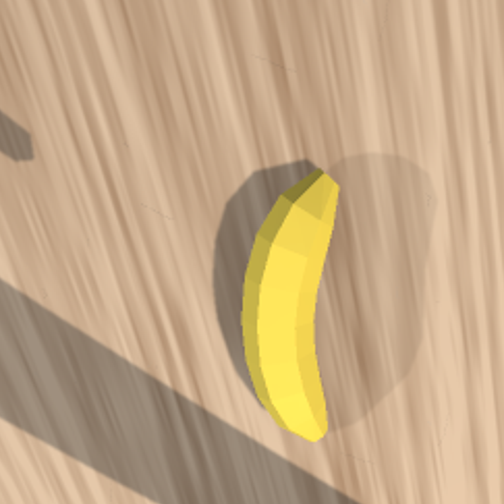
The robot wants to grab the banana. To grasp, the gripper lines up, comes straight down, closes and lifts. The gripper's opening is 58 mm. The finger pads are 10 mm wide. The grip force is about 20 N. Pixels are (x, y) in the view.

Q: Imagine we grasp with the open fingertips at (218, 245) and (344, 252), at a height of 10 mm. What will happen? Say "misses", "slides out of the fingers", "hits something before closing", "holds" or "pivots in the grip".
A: holds
